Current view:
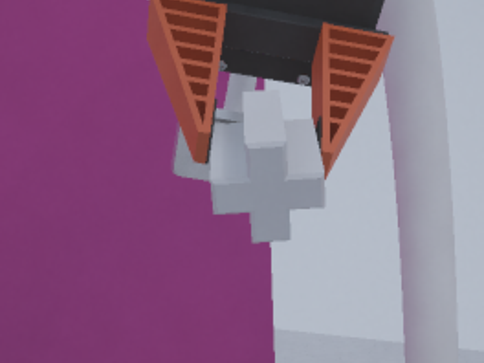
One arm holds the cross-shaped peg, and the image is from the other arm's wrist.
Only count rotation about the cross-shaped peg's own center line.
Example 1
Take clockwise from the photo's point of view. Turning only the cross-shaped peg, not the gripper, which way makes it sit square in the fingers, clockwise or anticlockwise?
clockwise
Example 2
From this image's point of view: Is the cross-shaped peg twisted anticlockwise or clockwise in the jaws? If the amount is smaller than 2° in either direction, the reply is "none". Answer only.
anticlockwise
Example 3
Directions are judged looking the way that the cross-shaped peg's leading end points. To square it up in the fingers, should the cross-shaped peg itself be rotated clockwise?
no
